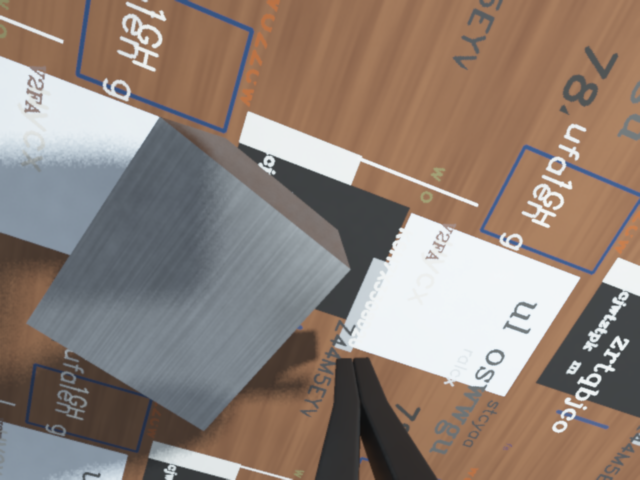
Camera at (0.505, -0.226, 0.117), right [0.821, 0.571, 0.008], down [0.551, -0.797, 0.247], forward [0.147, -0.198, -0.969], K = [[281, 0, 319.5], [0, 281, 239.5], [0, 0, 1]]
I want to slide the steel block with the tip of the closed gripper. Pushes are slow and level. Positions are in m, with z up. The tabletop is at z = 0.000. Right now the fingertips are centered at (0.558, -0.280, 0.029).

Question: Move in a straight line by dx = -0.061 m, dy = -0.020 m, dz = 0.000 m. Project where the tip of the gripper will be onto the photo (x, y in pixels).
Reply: (182, 332)

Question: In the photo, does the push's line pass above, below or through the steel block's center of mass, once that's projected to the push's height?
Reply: Below it

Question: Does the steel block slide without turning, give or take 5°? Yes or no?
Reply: No
